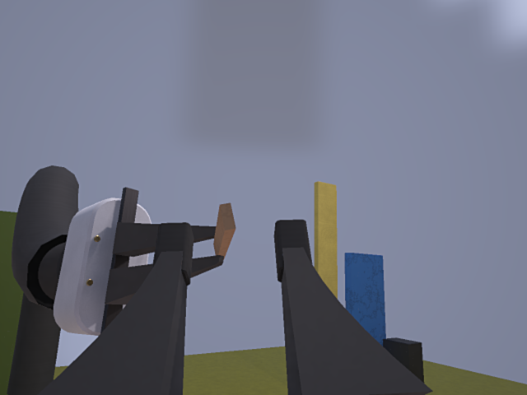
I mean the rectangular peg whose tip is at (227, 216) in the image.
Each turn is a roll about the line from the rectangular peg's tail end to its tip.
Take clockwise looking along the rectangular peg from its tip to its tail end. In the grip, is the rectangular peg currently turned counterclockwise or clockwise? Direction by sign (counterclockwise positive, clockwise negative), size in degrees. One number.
+14.1
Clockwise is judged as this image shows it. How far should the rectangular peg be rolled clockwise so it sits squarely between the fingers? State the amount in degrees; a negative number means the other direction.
+14.1
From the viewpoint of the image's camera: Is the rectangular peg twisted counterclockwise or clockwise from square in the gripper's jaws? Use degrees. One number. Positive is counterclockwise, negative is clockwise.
+14.1
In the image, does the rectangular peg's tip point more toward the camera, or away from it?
Toward
